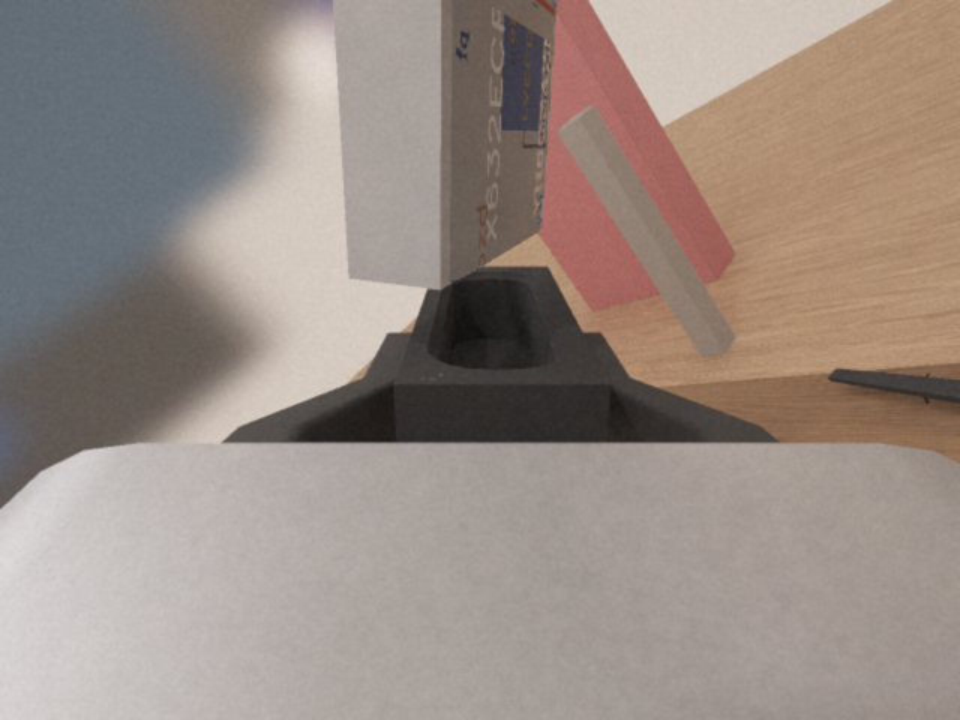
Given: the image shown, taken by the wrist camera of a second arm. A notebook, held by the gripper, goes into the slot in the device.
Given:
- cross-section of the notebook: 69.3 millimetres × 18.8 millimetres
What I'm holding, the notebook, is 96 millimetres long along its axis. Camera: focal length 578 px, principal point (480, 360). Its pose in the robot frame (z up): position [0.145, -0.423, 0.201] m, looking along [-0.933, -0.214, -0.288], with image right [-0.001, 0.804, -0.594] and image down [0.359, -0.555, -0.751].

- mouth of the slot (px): (493, 307)
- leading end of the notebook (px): (467, 247)
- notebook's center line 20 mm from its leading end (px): (469, 150)
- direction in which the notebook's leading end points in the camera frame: [-0.03, 0.93, 0.37]
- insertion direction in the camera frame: [0.00, 0.93, 0.36]
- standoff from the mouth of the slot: 13.7 mm

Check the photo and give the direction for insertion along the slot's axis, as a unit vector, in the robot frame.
[0.00, -0.59, -0.80]

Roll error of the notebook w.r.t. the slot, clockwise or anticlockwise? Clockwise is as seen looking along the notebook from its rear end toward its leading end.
clockwise

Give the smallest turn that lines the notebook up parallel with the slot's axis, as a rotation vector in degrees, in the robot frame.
[2, -1, 1]

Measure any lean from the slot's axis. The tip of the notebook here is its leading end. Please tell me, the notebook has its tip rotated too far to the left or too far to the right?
Too far to the left.

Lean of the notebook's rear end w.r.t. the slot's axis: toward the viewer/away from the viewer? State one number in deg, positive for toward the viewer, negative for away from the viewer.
1
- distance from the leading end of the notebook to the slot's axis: 5.9 mm
